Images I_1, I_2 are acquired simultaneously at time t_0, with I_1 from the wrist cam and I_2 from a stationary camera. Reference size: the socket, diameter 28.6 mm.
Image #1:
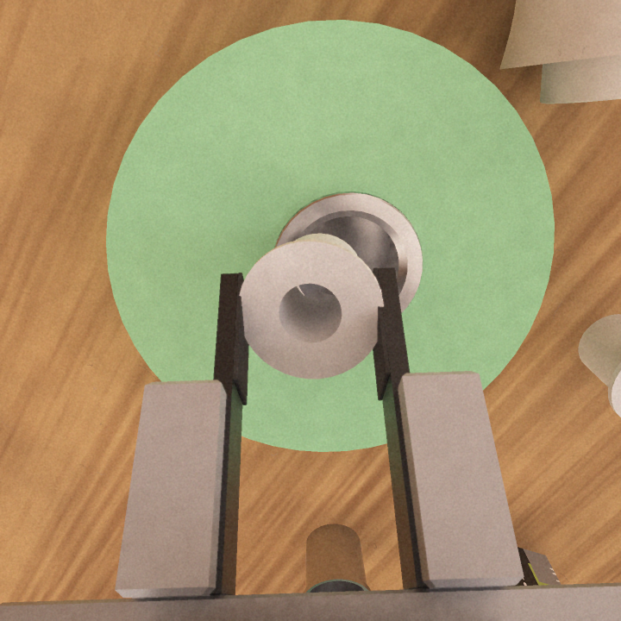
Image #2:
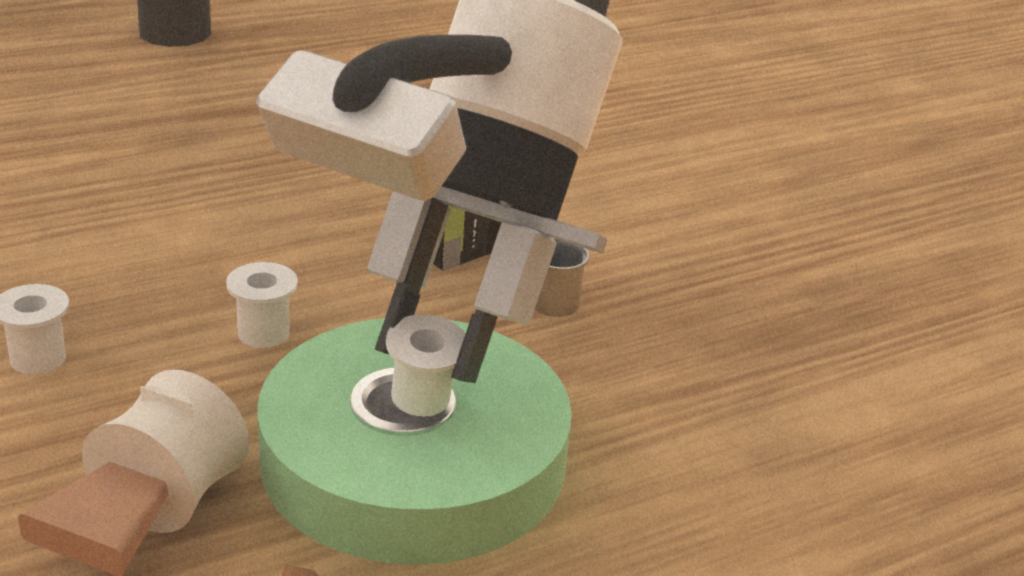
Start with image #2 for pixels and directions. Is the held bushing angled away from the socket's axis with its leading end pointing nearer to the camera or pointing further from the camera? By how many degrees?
further, 6°

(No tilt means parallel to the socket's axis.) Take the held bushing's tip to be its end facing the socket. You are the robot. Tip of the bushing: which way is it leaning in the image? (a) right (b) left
b

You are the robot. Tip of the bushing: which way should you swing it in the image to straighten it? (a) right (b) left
a

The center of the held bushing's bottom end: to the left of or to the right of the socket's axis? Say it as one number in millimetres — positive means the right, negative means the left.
+6.8

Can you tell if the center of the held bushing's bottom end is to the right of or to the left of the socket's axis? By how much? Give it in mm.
right, 6.8 mm

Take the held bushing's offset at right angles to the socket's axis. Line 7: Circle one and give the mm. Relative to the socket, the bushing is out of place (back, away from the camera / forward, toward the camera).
Forward, toward the camera, 3.8 mm

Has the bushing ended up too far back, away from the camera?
No

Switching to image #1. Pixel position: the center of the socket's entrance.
[347, 270]

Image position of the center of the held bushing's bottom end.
[319, 276]

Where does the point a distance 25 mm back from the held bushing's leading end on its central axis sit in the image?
[311, 308]

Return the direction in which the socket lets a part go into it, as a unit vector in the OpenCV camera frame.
[-0.01, -0.41, 0.91]

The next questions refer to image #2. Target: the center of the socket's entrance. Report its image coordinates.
[403, 397]

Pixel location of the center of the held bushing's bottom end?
[420, 395]

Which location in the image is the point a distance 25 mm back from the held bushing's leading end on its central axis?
[426, 347]

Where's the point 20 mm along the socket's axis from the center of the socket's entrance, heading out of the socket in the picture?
[404, 356]

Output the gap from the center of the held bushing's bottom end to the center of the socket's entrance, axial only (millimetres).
4.3 mm

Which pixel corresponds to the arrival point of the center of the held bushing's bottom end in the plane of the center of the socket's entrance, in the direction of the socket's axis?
[420, 404]

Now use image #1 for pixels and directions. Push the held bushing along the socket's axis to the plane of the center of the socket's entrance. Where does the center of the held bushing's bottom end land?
[318, 271]
